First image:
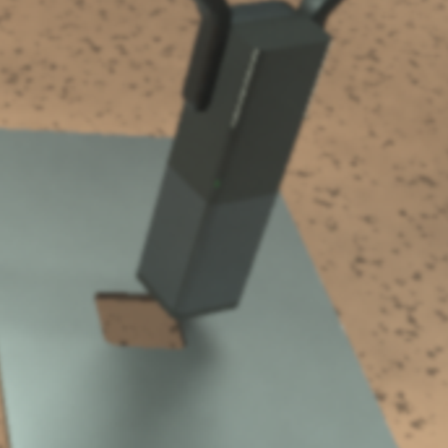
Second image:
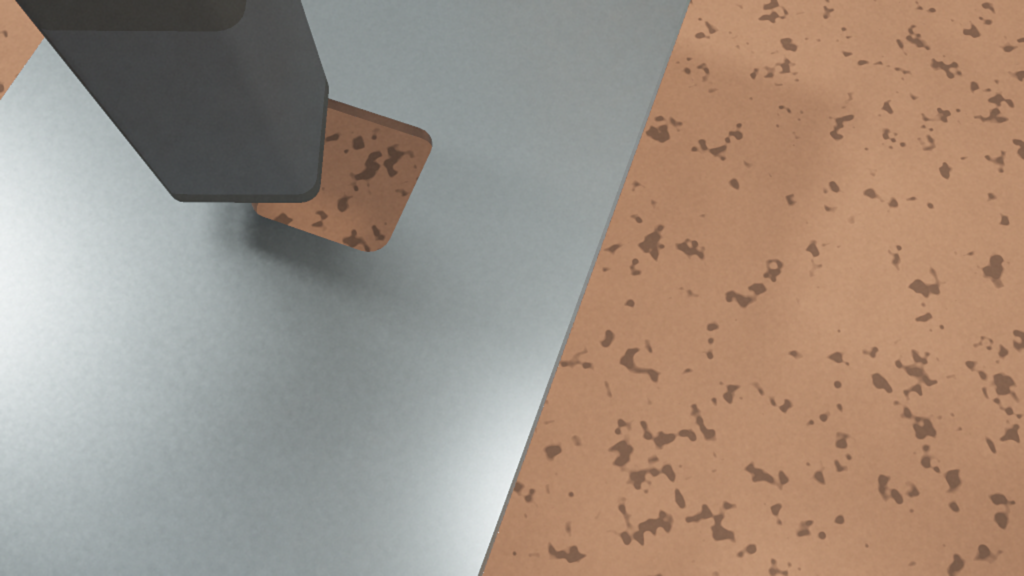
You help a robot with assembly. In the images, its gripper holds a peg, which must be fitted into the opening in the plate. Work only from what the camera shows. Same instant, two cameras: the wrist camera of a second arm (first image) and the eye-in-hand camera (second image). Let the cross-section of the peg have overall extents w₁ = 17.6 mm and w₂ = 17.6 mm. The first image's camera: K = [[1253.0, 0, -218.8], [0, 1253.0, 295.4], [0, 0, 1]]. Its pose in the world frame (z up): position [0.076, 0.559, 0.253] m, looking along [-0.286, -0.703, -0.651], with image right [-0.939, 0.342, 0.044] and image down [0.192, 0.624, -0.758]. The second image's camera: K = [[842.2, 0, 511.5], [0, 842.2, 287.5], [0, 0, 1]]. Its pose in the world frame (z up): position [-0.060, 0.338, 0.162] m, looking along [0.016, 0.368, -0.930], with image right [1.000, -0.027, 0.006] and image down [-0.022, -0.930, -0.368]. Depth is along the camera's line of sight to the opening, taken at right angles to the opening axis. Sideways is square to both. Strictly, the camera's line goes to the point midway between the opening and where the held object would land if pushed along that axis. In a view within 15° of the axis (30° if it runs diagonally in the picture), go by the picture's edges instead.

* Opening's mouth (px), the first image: (139, 319)
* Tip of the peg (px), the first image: (186, 290)
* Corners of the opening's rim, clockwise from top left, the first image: (92, 290), (172, 294), (189, 349), (105, 345)
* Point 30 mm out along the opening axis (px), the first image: (172, 212)
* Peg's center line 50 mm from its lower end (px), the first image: (247, 96)
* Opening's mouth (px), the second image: (343, 171)
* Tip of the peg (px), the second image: (251, 136)
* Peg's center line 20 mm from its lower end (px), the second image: (193, 28)
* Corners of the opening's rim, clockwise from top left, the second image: (308, 91), (438, 134), (381, 257), (243, 209)
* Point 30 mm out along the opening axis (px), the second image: (285, 11)
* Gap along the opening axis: 7 mm
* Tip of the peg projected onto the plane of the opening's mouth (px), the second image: (266, 166)
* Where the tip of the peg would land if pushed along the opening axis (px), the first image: (178, 313)
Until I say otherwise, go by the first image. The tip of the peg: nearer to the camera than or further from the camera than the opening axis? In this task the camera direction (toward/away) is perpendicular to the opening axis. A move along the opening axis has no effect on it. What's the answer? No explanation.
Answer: Further
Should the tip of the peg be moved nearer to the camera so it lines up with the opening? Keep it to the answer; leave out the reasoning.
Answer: Yes
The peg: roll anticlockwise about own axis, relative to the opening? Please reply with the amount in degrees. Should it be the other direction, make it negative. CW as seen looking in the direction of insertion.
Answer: 20
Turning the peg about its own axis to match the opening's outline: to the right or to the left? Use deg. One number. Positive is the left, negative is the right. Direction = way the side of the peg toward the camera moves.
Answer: 20
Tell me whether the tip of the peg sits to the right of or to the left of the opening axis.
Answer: Right
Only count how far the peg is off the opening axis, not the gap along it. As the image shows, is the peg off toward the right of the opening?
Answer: Yes
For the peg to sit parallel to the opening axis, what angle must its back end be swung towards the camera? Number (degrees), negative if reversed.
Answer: 0
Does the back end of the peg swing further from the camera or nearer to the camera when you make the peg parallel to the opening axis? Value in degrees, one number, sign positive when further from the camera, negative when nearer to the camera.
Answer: 0
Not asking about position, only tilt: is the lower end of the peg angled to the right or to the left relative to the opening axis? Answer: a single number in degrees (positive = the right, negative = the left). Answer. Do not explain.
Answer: 1
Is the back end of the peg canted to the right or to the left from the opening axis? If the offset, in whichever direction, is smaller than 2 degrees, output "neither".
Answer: neither
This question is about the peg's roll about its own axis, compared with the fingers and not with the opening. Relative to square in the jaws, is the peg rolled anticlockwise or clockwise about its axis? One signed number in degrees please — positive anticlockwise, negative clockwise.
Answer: 0
